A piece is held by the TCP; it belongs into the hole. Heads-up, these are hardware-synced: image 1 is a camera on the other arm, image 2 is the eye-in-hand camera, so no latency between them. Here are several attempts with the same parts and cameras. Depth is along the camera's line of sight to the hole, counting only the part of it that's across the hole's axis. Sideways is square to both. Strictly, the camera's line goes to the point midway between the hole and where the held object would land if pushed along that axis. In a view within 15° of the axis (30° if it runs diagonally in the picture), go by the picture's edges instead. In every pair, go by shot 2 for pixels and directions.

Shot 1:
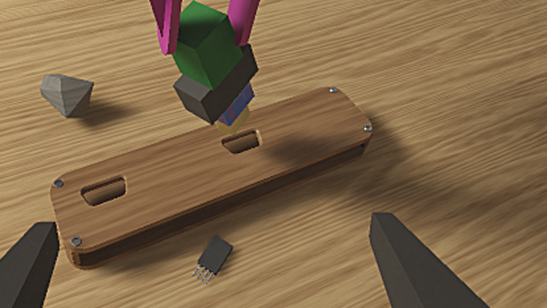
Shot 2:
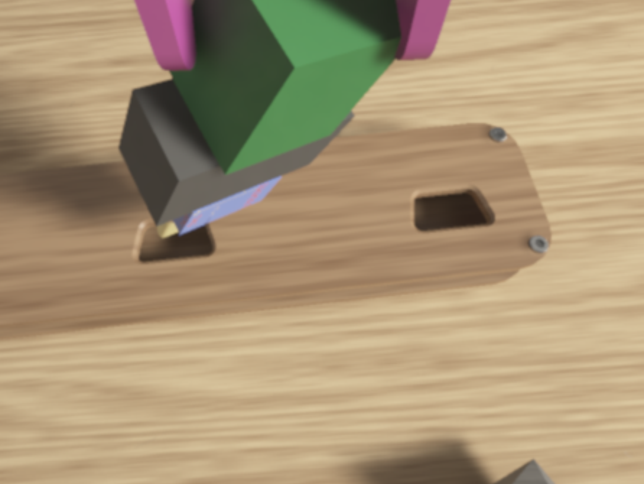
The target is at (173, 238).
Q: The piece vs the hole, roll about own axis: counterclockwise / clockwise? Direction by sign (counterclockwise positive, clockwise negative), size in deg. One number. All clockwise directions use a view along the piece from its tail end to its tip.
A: +23
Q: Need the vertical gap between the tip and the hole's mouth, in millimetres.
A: 20.8 mm

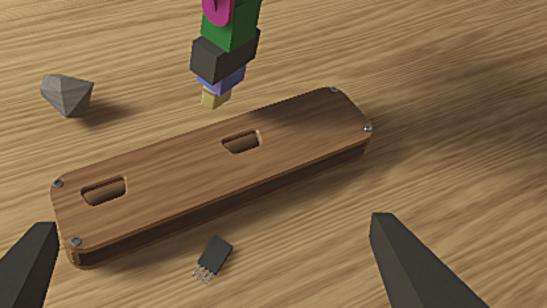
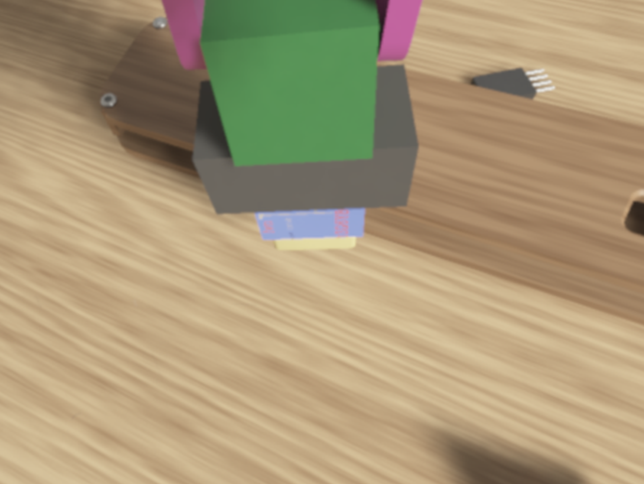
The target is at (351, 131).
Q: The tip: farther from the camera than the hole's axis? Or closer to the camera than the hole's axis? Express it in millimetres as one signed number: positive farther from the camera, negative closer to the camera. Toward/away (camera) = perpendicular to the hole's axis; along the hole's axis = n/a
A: -33.1
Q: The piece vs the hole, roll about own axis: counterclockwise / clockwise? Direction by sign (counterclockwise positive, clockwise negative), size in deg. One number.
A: +21
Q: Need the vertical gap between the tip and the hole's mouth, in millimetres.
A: 1.6 mm

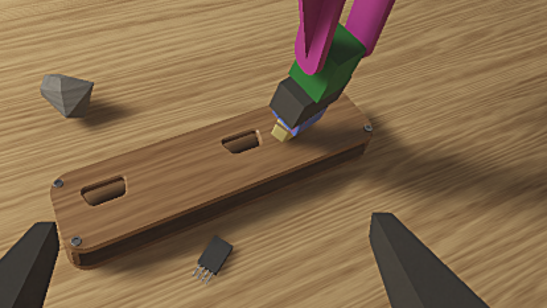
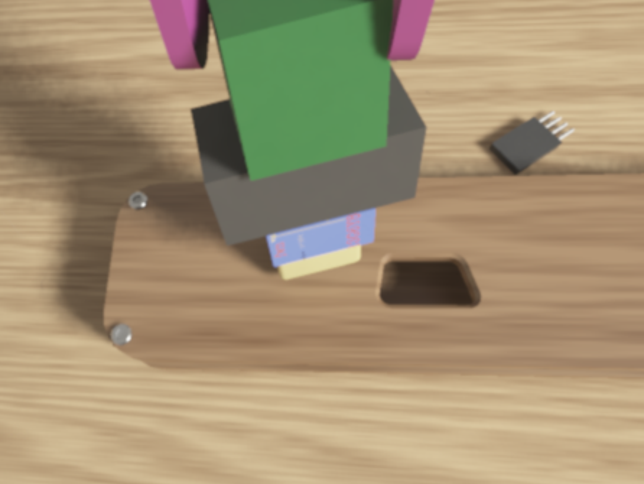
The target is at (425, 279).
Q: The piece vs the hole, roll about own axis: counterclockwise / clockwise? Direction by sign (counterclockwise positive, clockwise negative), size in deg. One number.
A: +14
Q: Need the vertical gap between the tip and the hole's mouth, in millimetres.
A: 2.5 mm

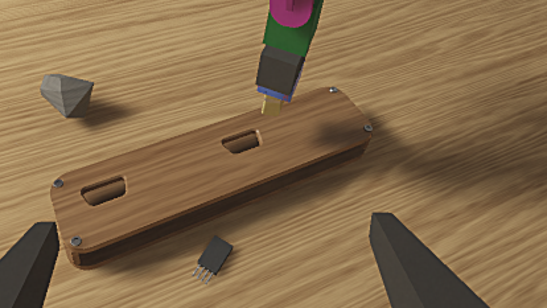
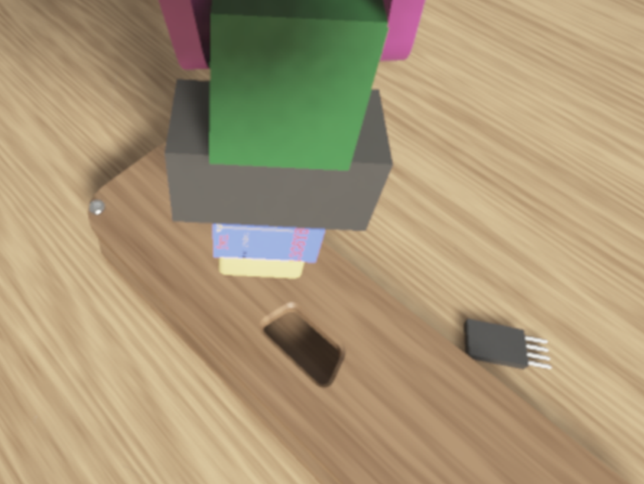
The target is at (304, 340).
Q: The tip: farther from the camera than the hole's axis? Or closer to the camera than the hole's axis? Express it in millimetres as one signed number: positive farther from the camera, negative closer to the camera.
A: +8.7
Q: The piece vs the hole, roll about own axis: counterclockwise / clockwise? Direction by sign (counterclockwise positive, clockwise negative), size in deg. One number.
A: +42
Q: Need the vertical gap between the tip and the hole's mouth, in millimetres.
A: 23.4 mm
